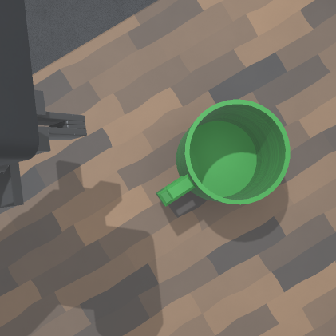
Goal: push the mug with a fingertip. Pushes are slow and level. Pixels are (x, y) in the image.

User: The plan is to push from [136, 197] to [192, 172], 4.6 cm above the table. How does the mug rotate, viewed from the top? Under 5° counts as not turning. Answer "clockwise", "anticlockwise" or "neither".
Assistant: neither
